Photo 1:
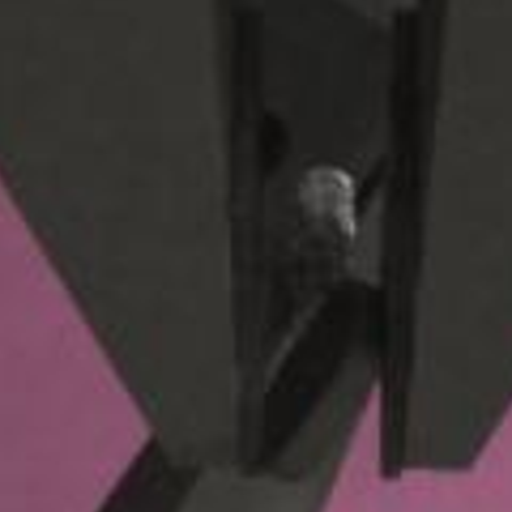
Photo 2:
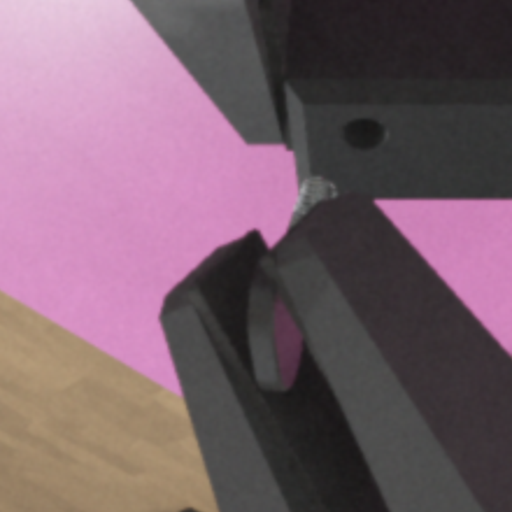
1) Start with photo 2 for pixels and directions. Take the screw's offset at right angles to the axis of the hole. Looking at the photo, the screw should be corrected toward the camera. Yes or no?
Yes
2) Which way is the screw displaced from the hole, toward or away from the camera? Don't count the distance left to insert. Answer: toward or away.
away
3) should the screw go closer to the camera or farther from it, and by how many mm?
closer to the camera, 2.2 mm
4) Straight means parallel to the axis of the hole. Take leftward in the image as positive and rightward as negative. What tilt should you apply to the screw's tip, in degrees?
8.8°
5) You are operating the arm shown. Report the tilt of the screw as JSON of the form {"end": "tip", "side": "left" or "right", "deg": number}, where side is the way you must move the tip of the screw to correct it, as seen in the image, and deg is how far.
{"end": "tip", "side": "left", "deg": 8.8}
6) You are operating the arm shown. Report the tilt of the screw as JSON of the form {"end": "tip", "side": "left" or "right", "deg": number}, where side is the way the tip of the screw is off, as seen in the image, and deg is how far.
{"end": "tip", "side": "right", "deg": 8.8}
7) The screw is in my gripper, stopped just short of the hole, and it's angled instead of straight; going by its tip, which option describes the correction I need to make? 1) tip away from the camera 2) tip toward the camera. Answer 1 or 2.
2
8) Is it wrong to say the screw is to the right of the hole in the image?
Yes
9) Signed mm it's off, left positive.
4.6 mm
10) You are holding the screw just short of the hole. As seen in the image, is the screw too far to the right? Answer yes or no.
No
